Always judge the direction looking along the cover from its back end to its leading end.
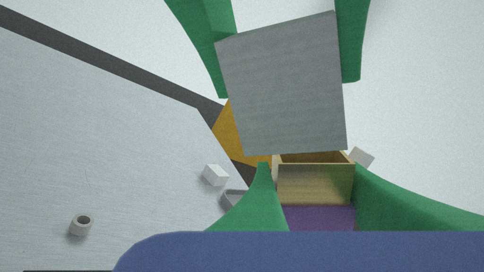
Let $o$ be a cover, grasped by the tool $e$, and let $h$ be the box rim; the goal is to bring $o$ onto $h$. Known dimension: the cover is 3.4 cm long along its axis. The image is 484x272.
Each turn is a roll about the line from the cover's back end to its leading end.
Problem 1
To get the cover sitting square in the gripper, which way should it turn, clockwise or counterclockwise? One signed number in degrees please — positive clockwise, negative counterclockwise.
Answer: 5
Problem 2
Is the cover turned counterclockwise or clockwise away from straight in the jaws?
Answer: Counterclockwise
